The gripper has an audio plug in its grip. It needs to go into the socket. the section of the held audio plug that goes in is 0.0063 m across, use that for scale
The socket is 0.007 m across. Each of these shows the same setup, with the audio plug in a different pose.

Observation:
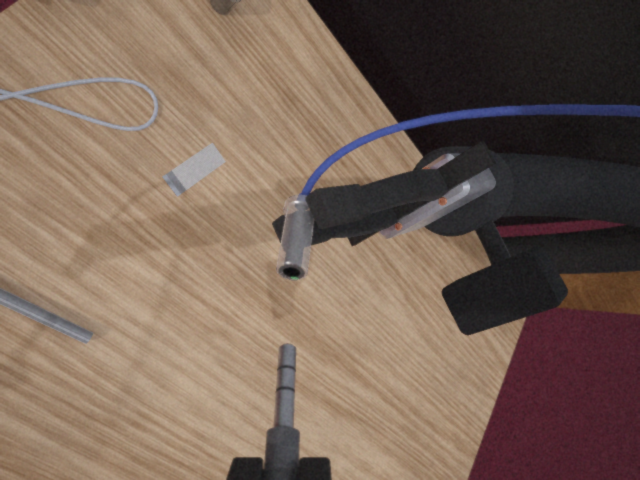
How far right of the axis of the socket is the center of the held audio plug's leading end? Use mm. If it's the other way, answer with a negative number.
2.7

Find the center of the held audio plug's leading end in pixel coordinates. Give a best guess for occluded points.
(287, 346)

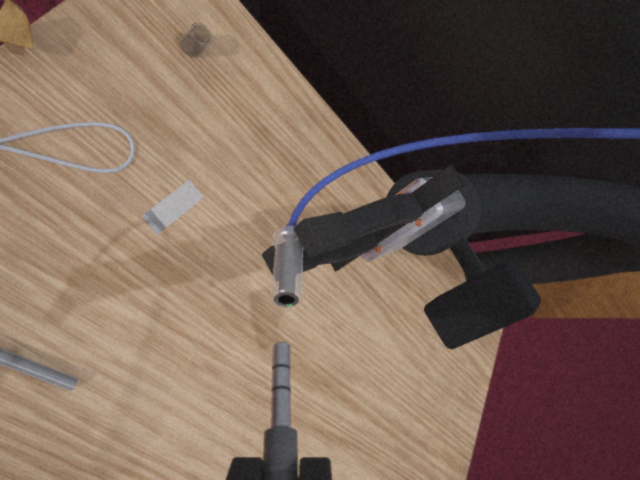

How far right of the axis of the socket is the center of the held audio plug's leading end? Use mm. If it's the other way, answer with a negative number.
-0.9

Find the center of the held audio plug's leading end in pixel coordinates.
(281, 344)

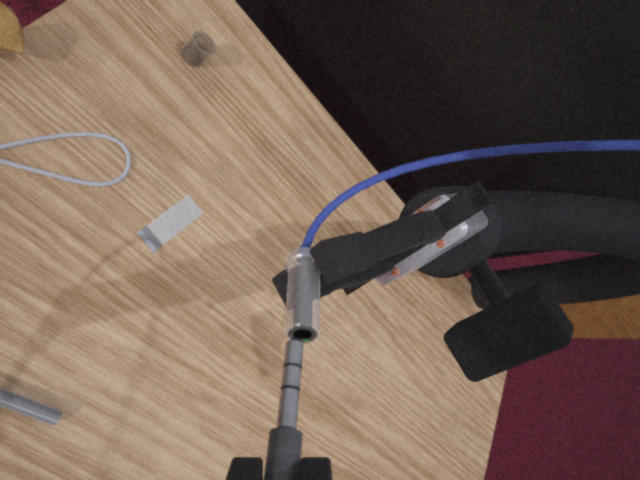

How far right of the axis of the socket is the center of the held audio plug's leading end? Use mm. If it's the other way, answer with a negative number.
-2.7

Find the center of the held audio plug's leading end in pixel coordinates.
(294, 341)

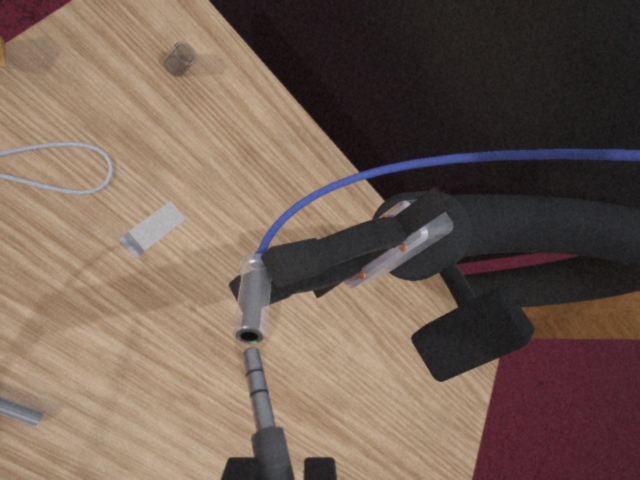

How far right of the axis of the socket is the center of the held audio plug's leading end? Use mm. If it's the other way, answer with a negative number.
1.0

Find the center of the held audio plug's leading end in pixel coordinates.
(250, 351)

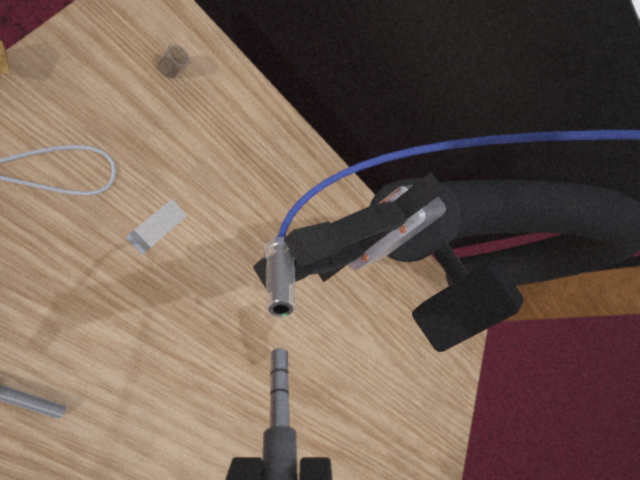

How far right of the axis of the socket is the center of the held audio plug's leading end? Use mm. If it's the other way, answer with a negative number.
-0.8

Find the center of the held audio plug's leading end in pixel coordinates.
(279, 351)

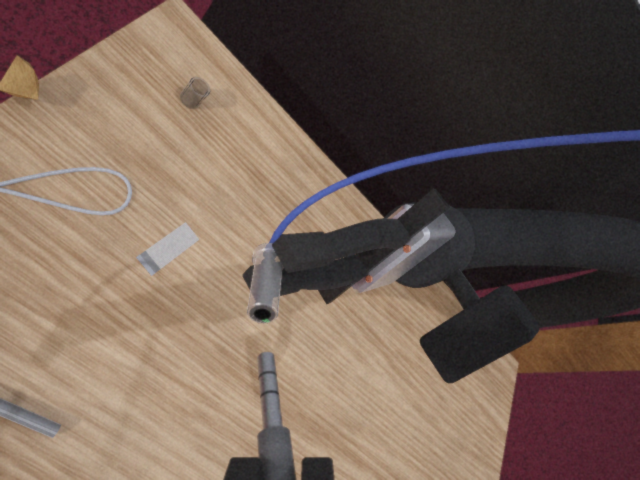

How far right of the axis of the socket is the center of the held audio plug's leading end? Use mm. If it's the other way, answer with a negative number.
3.0

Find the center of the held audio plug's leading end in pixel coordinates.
(265, 355)

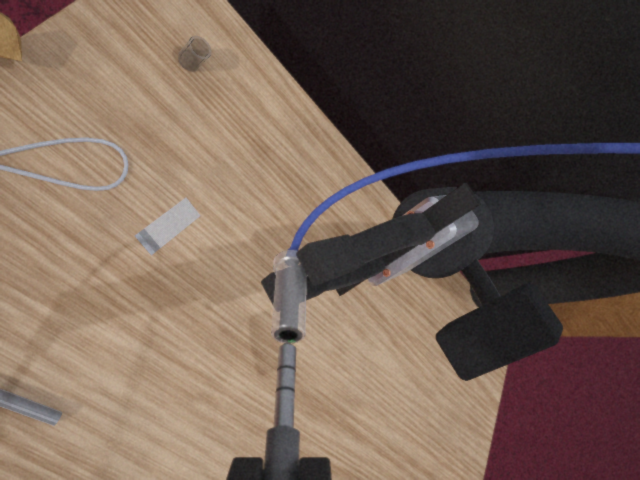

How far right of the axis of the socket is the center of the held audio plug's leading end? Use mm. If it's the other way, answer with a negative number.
0.0

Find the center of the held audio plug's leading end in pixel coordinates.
(287, 346)
